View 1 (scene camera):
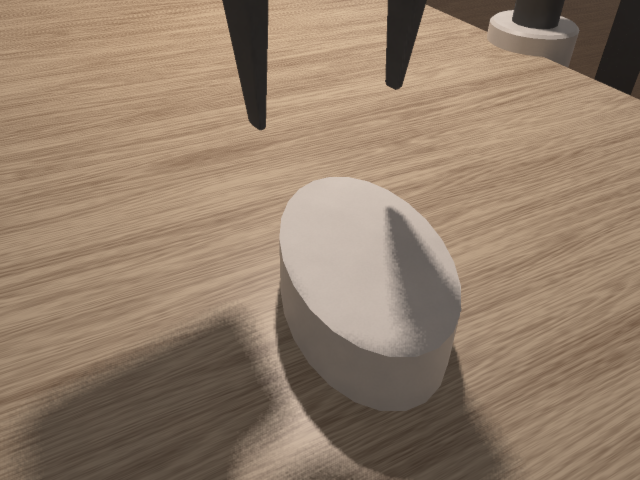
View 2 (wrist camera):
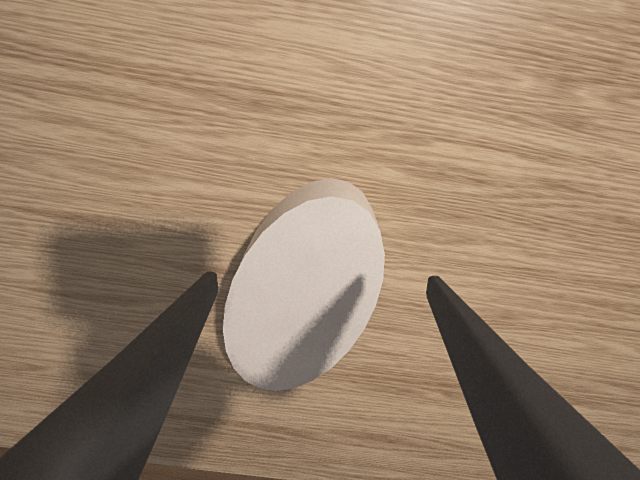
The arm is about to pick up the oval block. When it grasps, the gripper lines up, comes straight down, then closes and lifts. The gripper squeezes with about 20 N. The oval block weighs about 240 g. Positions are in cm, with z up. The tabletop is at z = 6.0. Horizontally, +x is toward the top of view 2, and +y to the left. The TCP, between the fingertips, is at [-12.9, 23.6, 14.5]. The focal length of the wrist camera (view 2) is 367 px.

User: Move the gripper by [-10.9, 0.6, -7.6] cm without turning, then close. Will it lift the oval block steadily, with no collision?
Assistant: No.
